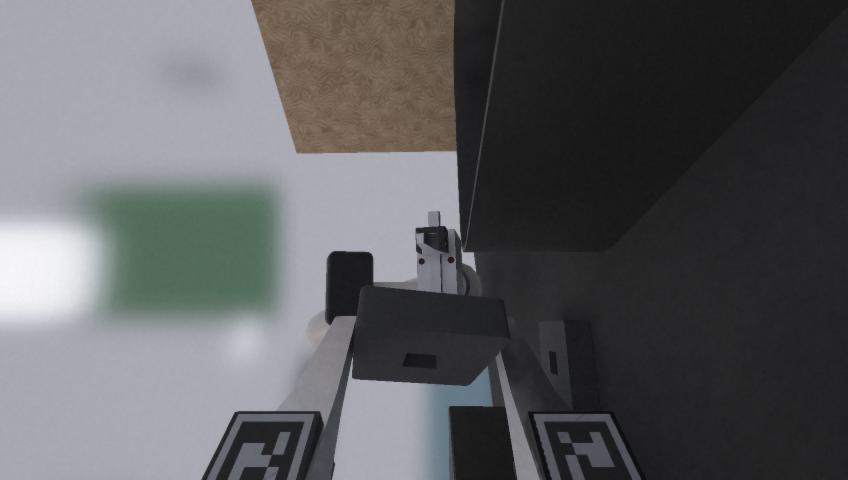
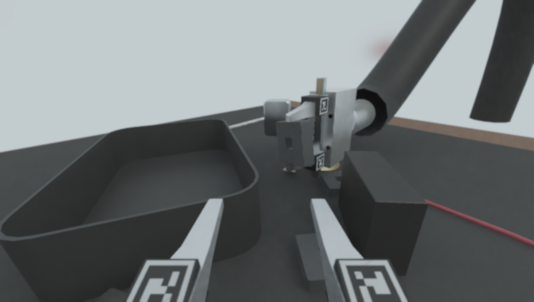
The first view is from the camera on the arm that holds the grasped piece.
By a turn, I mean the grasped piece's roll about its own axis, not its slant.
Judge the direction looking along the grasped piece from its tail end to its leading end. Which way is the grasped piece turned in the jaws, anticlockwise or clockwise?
clockwise
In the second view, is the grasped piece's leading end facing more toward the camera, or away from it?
toward
